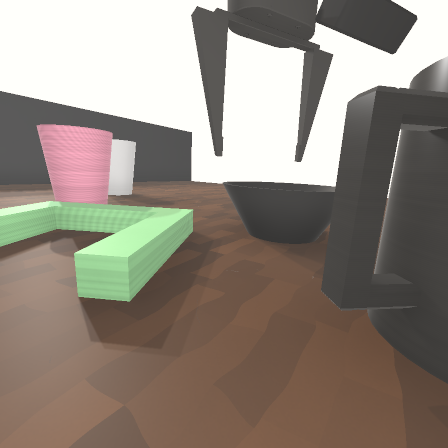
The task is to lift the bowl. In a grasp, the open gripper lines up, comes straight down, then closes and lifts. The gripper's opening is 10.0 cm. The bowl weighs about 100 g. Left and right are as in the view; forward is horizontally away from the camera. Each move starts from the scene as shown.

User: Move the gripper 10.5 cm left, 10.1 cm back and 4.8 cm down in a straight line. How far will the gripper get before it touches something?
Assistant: About 11.3 cm

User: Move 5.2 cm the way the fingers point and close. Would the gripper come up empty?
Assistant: Yes

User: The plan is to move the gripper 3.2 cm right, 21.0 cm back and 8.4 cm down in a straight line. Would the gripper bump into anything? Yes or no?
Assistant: Yes
